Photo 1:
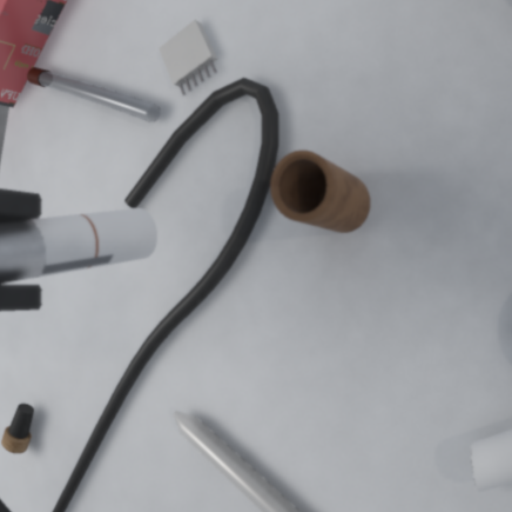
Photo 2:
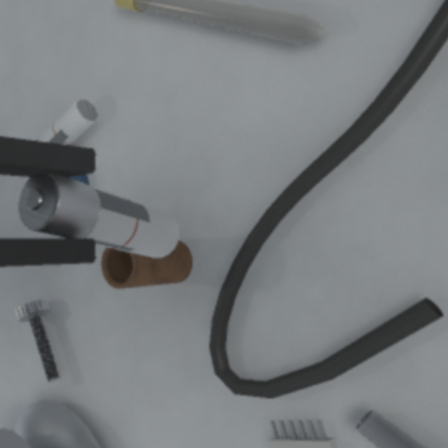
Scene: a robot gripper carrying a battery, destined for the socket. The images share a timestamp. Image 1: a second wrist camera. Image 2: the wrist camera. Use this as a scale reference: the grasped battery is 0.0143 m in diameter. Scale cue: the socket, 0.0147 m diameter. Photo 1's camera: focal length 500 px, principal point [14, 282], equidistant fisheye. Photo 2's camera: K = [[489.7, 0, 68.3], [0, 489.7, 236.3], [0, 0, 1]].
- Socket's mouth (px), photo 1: [300, 185]
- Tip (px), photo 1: [141, 233]
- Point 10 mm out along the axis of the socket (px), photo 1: [284, 179]
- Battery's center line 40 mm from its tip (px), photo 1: [15, 251]
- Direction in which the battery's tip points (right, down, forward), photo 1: [0.89, -0.16, 0.44]
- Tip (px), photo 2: [159, 234]
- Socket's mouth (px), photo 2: [117, 264]
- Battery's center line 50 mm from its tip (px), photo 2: [37, 200]
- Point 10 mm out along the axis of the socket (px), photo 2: [98, 265]
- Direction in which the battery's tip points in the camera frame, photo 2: [0.70, 0.16, 0.70]
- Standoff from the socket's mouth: 21 mm
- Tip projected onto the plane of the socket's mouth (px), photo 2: [202, 234]
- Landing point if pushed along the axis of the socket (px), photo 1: [186, 238]

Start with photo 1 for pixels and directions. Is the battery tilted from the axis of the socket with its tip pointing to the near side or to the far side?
Near side

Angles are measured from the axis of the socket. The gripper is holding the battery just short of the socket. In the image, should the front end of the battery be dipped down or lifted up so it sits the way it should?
down

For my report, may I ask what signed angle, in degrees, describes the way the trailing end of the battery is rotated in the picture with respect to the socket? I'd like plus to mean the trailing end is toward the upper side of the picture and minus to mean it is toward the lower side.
-11°

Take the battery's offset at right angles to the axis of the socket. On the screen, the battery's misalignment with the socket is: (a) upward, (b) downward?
(b) downward

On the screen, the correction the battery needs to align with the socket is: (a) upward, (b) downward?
(a) upward

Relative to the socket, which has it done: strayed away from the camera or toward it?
away

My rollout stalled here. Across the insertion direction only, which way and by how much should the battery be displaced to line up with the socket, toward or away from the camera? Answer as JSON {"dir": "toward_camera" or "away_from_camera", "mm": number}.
{"dir": "toward_camera", "mm": 36}

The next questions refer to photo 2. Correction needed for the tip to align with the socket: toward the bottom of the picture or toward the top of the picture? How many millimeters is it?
Down, 10 mm
